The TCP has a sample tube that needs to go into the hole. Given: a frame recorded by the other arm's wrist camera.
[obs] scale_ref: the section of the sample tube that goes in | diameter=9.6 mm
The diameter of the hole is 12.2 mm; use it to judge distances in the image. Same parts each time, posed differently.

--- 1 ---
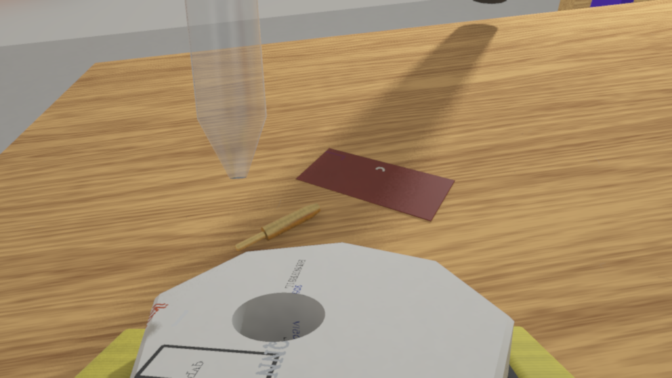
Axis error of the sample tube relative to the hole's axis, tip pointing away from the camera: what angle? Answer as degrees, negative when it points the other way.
-4
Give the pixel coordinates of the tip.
x=238, y=177
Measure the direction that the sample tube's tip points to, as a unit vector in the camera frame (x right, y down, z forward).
[0.05, 0.99, 0.16]

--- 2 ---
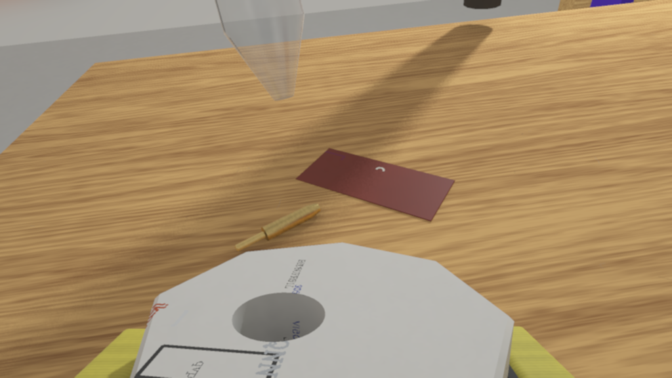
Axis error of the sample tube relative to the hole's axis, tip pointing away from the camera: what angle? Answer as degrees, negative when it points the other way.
-7
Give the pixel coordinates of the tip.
x=284, y=98
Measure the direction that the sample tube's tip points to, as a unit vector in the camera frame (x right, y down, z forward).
[0.24, 0.96, 0.14]

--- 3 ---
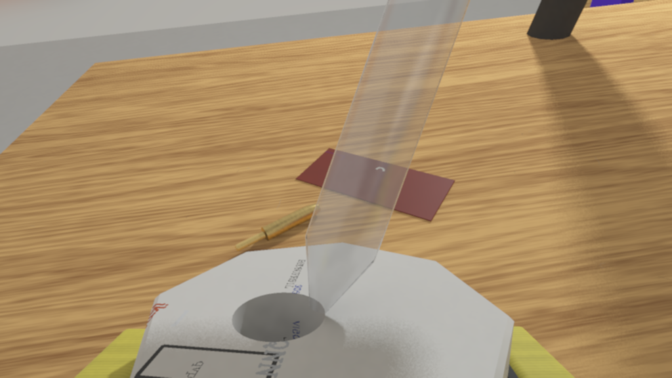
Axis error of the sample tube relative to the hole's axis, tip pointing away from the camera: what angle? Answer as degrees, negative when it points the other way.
-7
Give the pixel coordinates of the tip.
x=318, y=308
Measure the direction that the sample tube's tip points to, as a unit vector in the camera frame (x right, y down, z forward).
[-0.33, 0.94, 0.07]

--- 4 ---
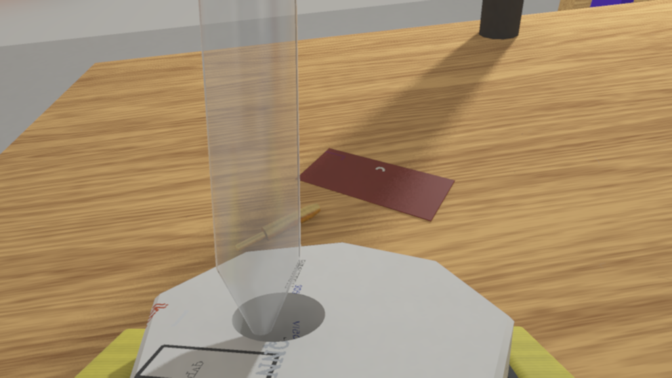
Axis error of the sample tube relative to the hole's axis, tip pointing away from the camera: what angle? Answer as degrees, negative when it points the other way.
0
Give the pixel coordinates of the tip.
x=261, y=329
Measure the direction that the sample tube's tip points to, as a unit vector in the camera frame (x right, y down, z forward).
[-0.01, 0.97, 0.22]
